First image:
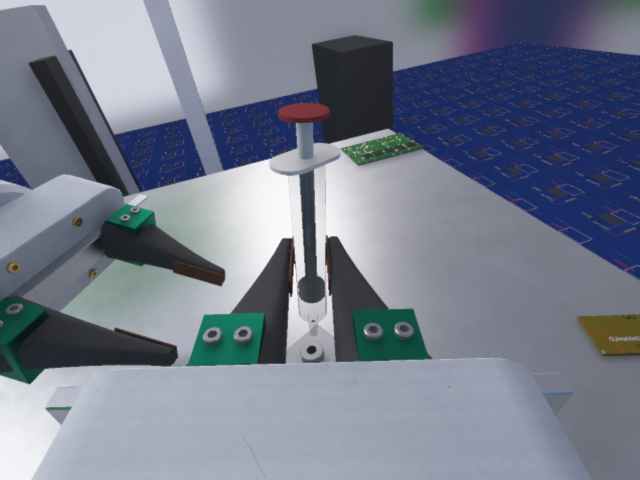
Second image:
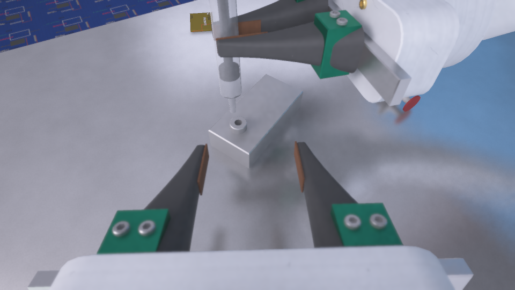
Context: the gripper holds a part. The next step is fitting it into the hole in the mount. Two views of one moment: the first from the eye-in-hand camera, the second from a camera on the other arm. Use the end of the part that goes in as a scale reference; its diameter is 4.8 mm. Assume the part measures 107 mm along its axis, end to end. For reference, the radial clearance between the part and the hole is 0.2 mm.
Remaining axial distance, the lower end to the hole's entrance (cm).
0.9 cm

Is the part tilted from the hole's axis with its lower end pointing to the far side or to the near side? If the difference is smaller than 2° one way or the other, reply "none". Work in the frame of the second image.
Near side

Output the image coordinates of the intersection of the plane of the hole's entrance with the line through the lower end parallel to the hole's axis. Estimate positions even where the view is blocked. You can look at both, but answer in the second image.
(233, 120)

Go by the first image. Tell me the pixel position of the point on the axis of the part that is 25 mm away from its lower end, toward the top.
(312, 297)

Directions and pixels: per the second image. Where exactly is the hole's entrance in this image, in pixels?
(238, 122)

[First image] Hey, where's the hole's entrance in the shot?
(311, 349)

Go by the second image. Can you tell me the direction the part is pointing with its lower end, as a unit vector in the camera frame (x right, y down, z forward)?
[0.01, 0.67, 0.74]

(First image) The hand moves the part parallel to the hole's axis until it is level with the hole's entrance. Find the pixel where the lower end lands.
(316, 344)

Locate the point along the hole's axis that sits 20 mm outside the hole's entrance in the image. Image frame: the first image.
(305, 324)

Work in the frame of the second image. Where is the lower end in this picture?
(233, 111)

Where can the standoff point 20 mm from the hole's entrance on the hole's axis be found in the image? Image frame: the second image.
(237, 101)

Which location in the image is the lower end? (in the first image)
(313, 333)

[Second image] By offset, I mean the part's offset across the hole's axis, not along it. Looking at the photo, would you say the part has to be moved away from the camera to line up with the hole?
No

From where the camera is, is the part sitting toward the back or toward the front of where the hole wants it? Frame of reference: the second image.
back

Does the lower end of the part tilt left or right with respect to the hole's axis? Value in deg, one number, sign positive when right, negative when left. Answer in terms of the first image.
-6.5

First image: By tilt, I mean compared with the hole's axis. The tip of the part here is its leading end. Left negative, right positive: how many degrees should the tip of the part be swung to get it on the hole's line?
6.5°
